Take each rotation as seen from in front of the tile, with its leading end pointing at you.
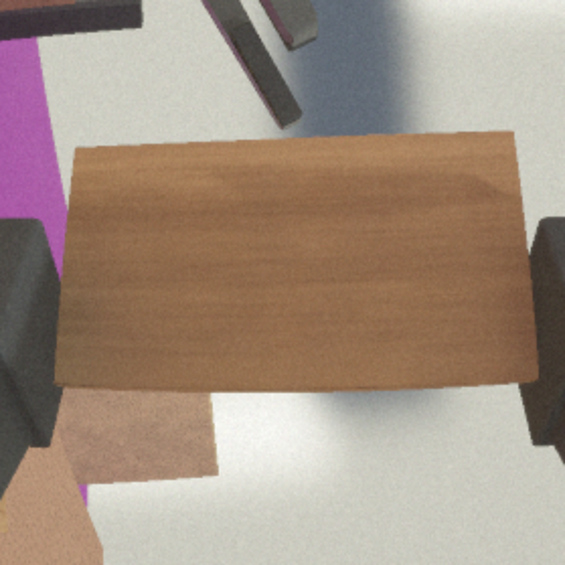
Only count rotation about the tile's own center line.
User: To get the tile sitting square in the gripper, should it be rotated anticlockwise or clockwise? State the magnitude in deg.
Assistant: 5° anticlockwise

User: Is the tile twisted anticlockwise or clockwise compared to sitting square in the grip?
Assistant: Clockwise
